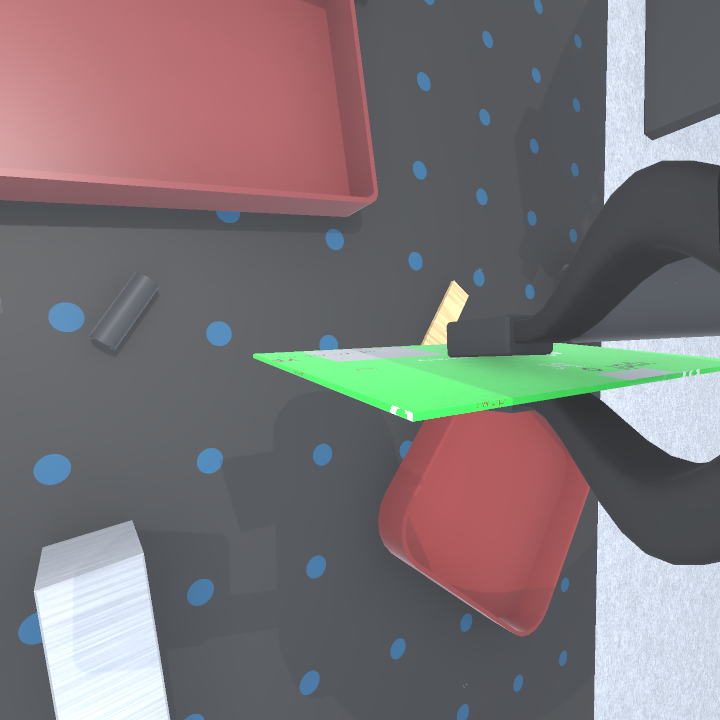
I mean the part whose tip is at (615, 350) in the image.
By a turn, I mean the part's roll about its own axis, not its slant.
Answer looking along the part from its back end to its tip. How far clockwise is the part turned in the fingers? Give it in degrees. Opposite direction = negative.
8
